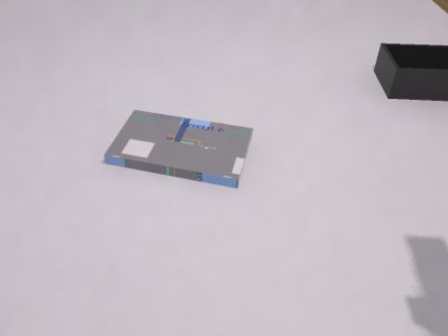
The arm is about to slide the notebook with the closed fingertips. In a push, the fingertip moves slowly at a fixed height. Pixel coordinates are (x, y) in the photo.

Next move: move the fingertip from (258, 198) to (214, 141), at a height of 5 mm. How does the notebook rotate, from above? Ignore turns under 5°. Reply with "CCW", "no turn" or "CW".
CCW

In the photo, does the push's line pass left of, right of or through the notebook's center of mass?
Right of it

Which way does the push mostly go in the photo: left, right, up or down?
up
